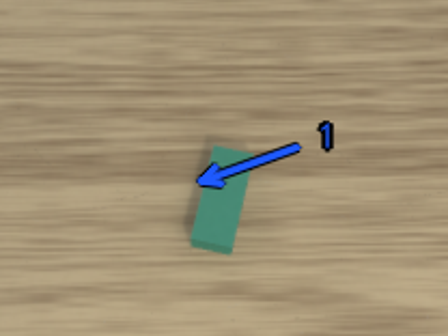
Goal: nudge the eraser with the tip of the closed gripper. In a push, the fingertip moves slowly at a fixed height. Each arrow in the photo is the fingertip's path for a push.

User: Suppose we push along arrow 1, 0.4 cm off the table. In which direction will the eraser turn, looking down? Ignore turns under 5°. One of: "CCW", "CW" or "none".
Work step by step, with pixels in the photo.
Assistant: The push goes from (296, 147) to (202, 181).
In the photo, it goes mostly left.
The center of mass is at (222, 199).
The push's line passes above the center of mass.
Pushing left, above the center of mass, turns it counterclockwise.
Answer: CCW
